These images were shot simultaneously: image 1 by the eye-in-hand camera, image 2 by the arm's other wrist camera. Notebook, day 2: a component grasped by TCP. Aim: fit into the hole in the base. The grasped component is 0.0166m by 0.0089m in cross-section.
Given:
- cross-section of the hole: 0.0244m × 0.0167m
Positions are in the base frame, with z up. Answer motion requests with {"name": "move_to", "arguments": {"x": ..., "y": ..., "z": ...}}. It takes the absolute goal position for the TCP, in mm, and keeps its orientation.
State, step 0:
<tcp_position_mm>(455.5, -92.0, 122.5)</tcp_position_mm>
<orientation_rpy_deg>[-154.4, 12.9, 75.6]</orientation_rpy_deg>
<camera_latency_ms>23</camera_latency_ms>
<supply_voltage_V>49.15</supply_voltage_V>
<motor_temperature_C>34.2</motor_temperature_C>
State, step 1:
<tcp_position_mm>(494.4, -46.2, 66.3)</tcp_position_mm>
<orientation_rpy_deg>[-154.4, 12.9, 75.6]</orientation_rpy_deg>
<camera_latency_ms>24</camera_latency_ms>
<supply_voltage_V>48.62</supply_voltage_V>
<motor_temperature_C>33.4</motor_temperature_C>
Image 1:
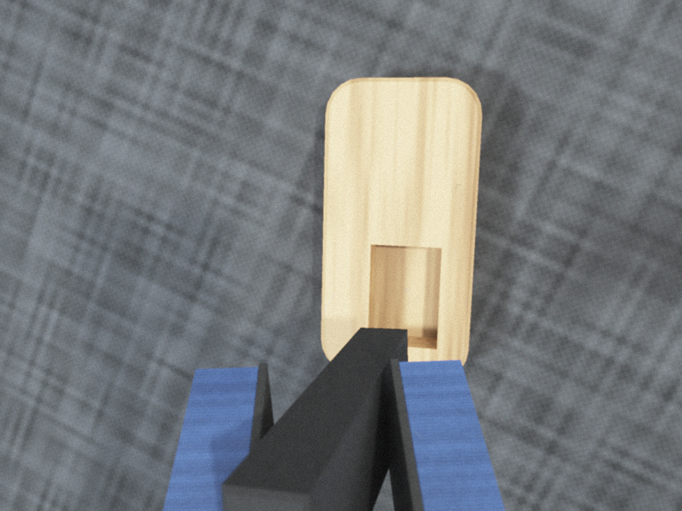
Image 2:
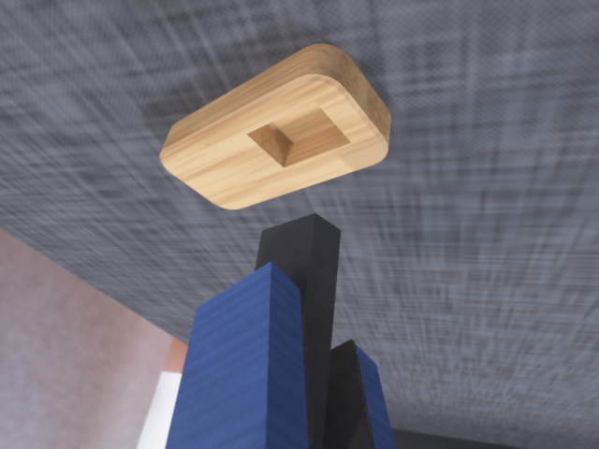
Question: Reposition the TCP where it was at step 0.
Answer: {"name": "move_to", "arguments": {"x": 455.5, "y": -92.0, "z": 122.5}}

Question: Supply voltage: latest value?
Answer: 48.62 V

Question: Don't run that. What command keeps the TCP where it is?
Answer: {"name": "move_to", "arguments": {"x": 494.4, "y": -46.2, "z": 66.3}}
